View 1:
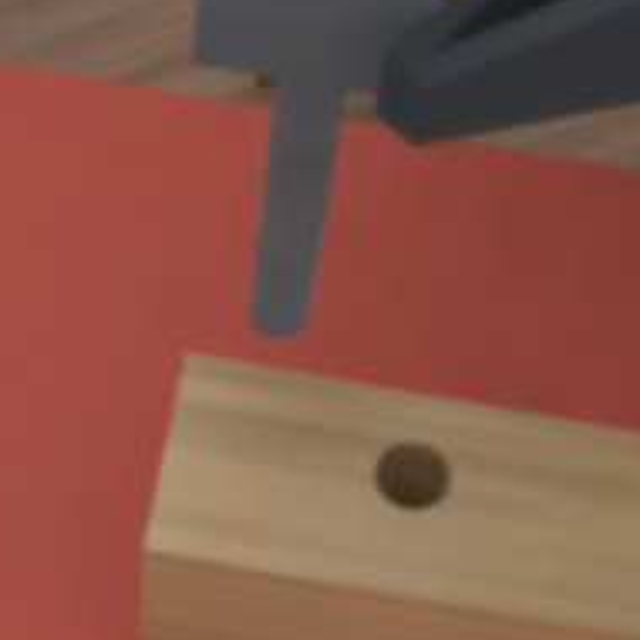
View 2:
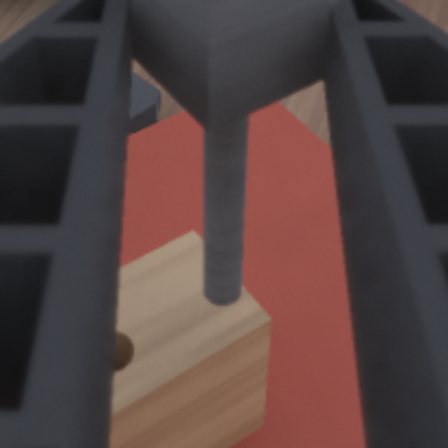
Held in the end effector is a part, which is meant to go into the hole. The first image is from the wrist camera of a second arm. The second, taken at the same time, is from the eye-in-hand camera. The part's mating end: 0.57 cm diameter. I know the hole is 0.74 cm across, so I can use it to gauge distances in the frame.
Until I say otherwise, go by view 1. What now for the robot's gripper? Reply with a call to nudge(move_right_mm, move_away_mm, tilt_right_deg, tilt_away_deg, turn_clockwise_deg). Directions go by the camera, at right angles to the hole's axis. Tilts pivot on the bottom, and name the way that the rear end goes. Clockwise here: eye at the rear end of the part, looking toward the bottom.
nudge(15.4, -7.2, 0, 0, 0)
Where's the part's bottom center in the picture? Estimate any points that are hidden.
(278, 313)
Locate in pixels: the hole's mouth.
(412, 476)
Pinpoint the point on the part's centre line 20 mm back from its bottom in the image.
(297, 179)
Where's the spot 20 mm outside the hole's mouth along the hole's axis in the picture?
(444, 364)
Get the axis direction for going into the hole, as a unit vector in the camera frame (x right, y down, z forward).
[0.00, 0.37, 0.93]
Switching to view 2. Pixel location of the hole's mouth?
(110, 351)
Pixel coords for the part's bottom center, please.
(222, 289)
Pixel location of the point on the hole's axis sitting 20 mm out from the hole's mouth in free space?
(100, 267)
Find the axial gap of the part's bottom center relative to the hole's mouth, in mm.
12
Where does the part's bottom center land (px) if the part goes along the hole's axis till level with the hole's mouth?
(221, 338)
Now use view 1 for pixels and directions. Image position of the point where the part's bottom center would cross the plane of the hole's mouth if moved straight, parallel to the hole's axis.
(269, 381)
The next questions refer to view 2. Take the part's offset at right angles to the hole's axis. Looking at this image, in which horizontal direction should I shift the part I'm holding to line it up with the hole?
To the left.
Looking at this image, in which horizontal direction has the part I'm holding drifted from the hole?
To the right.
